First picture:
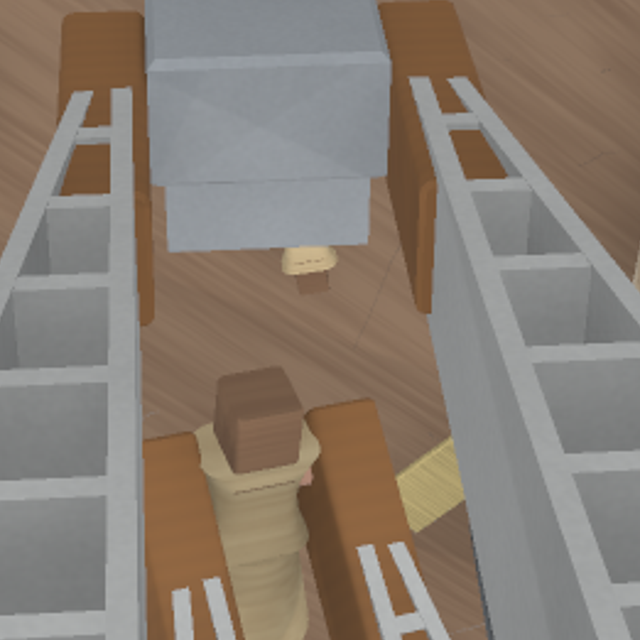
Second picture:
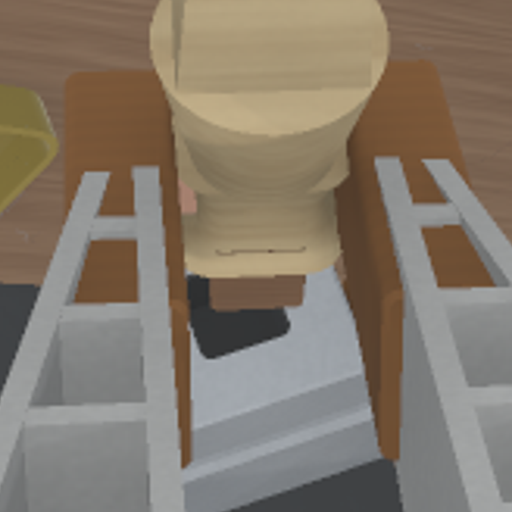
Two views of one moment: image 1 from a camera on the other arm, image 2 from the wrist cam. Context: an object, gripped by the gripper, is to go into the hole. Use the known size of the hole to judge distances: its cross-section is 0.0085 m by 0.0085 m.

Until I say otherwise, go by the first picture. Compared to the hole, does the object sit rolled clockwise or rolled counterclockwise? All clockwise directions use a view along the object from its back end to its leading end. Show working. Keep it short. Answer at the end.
Across its leading end, its midline runs from (229, 398) to (292, 387)
Matched to the hole, that would run from (227, 392) to (294, 393)
So it's rolled about 16° clockwise
Final answer: Clockwise
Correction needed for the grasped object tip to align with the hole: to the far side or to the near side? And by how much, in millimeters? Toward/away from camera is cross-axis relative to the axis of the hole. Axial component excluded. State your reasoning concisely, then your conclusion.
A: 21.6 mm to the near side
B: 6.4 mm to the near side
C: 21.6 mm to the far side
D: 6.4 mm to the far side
The first picture: leading end at (261, 392), hole at (261, 194)
The second picture: leading end at (254, 269), hole at (233, 306)
Let g be the gap along the axis, d the offset away from the first picture's camera, and s the offset to the right in the first picture
s ≈ -0.1 mm
In the first picture it looks 22.4 mm out along the axis: 0.83 g - 0.56 d = 22.4
In the second picture it looks 3.0 mm out along the axis: 0.38 g + 0.88 d - 0.28 s = 3.0
Solving: g = 22.7 mm, d = -6.4 mm
Final answer: D
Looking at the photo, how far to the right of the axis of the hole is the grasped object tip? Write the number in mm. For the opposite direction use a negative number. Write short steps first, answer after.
Leading end at (261, 392), hole at (261, 194)
Gap along the axis ≈ 22.7 mm
Pushed straight in, it lands at (260, 228)
Its miss has a component of 1.2 px left
Scale that way ≈ 9.26 px/mm
Offset = 1.2 / 9.26 = 0.1 mm
Final answer: -0.1
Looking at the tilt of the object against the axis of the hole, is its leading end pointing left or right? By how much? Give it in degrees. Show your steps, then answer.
Leading end at (261, 392)
30 mm back along its center line: (242, 576)
If it were straight, that would be at (261, 585)
The difference has a component of 19.6 px left
At about 8.25 px/mm, that's 19.6 / 8.25 = 2.4 mm
Its back end leans asin(2.4 / 30) = 5° that way, so its leading end points right
Final answer: Right, 5°
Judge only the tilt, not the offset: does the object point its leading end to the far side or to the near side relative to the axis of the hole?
Near side
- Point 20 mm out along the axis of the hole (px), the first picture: (261, 338)
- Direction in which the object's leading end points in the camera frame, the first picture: [0.08, -0.83, -0.56]
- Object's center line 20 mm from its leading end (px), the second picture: (262, 154)
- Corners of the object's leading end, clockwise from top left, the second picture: (208, 232), (295, 229), (301, 307), (212, 310)
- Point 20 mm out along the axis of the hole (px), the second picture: (225, 220)
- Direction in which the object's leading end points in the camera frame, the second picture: [-0.05, 0.50, 0.87]
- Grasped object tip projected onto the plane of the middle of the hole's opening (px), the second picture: (260, 363)
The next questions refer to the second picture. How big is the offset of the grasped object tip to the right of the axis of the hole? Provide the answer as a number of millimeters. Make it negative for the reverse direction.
2.2
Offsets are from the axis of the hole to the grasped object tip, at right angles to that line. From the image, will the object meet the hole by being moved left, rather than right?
Yes
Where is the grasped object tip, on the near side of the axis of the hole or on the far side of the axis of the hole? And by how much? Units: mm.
Near side, 6.1 mm
